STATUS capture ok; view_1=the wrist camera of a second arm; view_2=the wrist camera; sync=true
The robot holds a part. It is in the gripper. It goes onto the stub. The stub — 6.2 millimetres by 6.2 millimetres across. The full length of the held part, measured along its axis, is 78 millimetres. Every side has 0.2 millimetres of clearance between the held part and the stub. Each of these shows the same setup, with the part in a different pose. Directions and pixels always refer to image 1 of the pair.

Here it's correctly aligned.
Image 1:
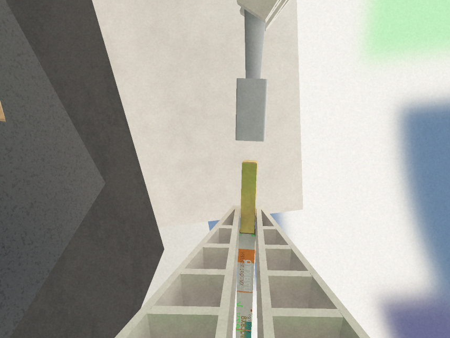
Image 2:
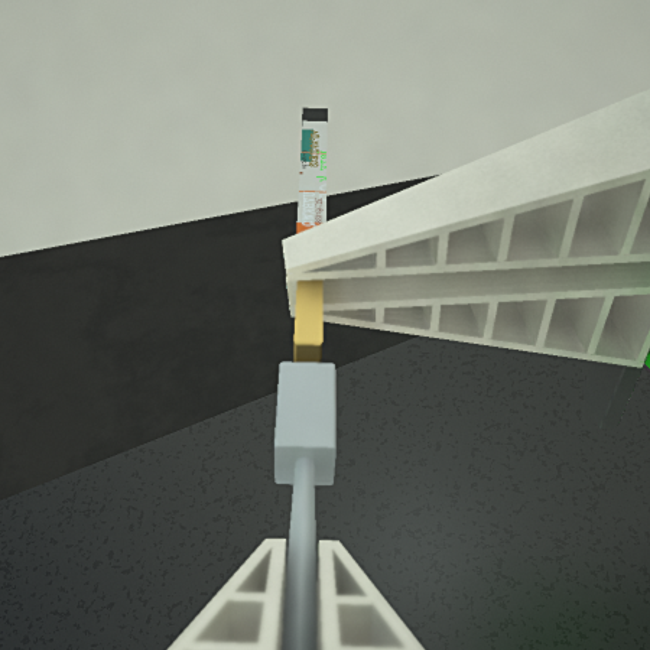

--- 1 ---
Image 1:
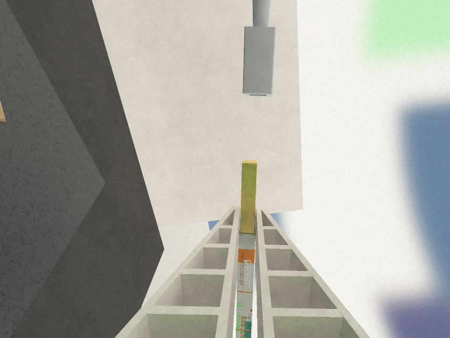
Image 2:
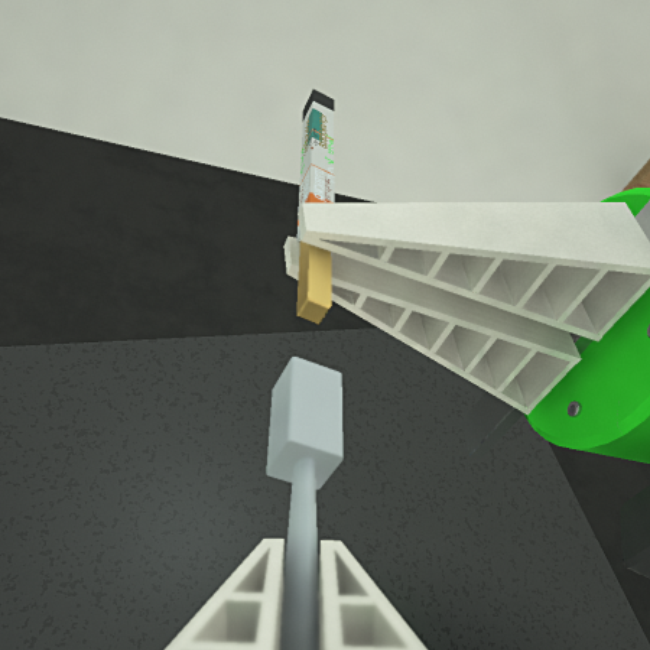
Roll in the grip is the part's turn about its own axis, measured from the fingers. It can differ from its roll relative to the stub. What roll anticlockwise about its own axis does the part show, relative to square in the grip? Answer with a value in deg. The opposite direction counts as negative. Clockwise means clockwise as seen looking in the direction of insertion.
-23
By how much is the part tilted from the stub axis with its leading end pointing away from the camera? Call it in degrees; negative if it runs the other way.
0
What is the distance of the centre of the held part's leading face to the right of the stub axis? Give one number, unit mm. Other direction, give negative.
2.2

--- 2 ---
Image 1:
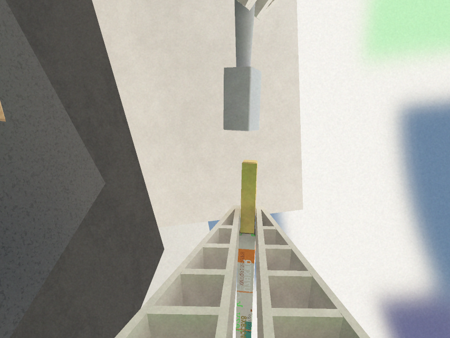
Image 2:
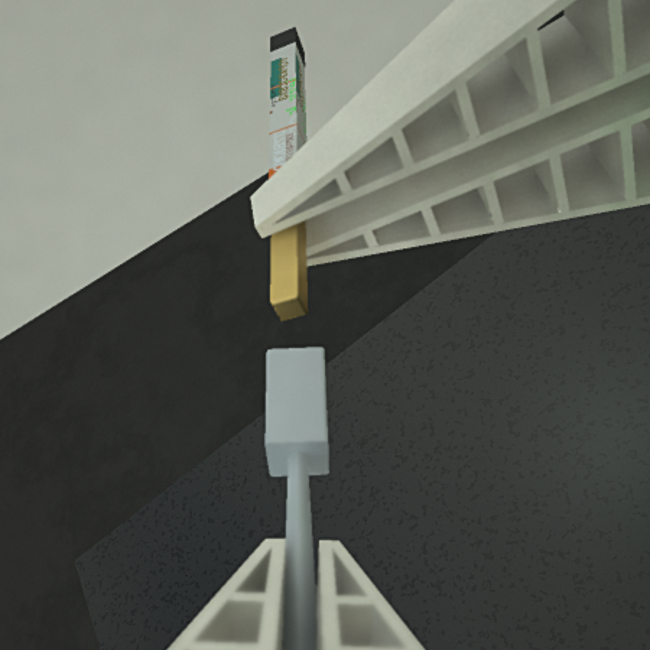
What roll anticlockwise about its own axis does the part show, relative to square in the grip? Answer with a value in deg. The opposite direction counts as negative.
3
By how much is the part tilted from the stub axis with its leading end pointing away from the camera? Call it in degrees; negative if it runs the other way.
0
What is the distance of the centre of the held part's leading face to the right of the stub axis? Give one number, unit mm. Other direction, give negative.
-3.9
